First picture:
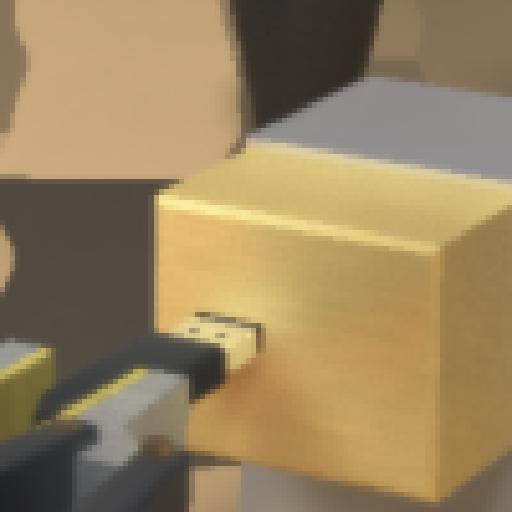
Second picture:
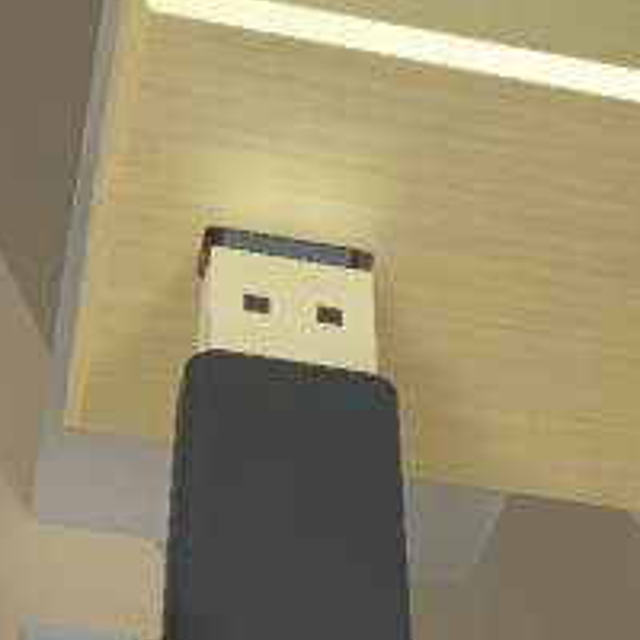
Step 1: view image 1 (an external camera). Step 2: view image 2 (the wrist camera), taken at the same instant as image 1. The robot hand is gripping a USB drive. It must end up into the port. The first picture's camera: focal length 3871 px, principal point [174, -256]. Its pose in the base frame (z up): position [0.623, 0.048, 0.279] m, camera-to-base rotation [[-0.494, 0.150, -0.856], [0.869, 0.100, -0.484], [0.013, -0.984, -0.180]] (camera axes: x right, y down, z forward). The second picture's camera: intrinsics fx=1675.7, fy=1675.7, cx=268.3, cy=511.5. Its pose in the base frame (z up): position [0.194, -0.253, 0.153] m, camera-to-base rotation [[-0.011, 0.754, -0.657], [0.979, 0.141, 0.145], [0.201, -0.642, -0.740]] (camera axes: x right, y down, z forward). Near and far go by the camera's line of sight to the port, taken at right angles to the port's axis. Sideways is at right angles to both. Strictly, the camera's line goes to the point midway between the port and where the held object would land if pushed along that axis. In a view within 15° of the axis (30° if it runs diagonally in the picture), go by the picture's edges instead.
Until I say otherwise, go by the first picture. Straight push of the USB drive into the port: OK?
Yes. It's lined up and straight, so push it straight in.
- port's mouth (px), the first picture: [228, 332]
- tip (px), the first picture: [224, 336]
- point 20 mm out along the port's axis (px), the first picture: [166, 368]
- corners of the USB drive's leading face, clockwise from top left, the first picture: [192, 316], [257, 329], [257, 356], [192, 343]
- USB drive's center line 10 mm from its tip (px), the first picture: [194, 354]
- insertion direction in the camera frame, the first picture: [0.49, -0.15, 0.86]
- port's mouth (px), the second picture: [284, 264]
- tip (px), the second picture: [286, 280]
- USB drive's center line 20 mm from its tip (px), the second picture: [285, 481]
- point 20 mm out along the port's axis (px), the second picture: [282, 462]
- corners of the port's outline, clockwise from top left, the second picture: [206, 223], [376, 252], [359, 304], [194, 277]
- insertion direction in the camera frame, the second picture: [0.01, -0.75, 0.66]
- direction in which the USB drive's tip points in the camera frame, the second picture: [0.01, -0.75, 0.66]
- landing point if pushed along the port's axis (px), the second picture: [286, 266]
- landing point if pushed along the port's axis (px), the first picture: [229, 333]
